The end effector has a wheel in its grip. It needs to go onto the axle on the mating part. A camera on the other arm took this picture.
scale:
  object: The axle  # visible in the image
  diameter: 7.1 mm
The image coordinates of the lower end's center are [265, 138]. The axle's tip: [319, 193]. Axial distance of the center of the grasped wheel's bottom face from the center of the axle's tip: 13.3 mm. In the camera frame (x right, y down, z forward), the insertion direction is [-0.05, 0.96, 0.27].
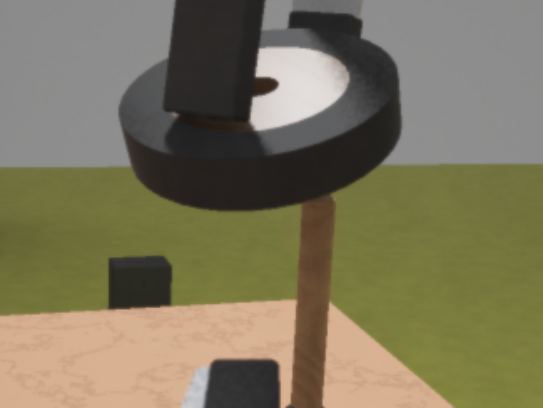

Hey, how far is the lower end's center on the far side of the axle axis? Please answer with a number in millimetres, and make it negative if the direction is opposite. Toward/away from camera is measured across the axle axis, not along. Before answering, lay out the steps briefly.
Lower end at [265, 138], axle at [319, 193]
Gap along the axis ≈ 13.3 mm
Pushed straight on, it lands at [262, 206]
Its miss has a component of 16.3 px towards the camera
Scale that way ≈ 1.03 px/mm
Offset = 16.3 / 1.03 = 15.8 mm
So: -15.8

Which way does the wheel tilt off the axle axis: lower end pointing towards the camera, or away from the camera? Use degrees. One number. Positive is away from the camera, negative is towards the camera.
21

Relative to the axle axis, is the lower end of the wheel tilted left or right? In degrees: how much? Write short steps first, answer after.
Lower end at [265, 138]
10 mm back along its center line: [258, 90]
If it were straight, that would be at [268, 85]
The difference has a component of 9.2 px left
At about 5.39 px/mm, that's 9.2 / 5.39 = 1.7 mm
Its rear end leans asin(1.7 / 10) = 10° that way, so its lower end points right
So: 10° right

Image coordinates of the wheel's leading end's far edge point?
[264, 79]

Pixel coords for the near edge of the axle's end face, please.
[319, 195]

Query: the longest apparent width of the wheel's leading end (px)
273

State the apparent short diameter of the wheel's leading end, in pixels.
131

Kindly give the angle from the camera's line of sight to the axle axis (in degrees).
79

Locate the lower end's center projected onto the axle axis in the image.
[323, 130]
